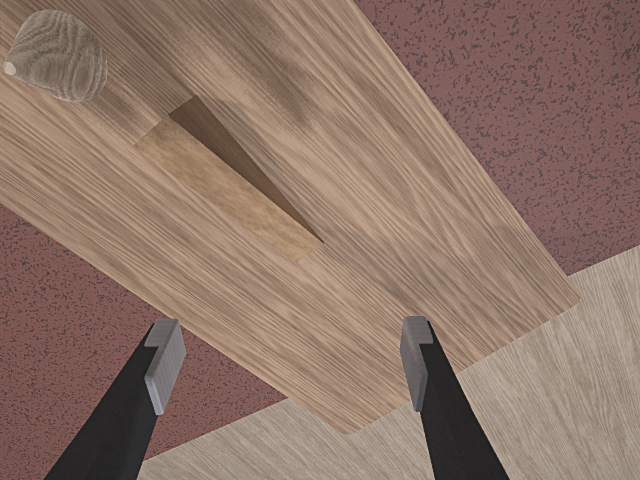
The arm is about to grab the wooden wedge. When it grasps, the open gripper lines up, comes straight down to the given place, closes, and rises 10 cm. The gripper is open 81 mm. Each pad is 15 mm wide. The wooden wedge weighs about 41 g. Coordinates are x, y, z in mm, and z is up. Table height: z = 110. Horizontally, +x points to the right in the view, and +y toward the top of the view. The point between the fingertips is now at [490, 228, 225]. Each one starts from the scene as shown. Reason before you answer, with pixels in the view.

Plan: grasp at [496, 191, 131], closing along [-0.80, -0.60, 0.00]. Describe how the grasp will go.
Open fingertips: [263, 305] and [366, 239]
Their height above the table: 21 mm
Way in: clear.
Between the pads: nothing. They close 17 mm short of it.
Answer: The fingers miss it, and close on air.

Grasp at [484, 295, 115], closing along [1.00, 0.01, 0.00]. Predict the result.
Open fingertips: [210, 94] and [364, 92]
Their height above the table: 5 mm
Way in: a finger hits the wooden wedge at [171, 118].
Answer: A finger hits the wooden wedge on the way in.

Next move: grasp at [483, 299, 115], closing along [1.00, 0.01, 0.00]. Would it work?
Open fingertips: [208, 86] and [363, 85]
Their height above the table: 5 mm
Way in: a finger hits the wooden wedge at [170, 117].
Answer: No.

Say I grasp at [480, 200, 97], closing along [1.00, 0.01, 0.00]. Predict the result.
Open fingertips: [230, 235] and [349, 234]
Their height above the table: -13 mm
Way in: a finger hits the table at [361, 253].
Answer: A finger hits the table on the way in.
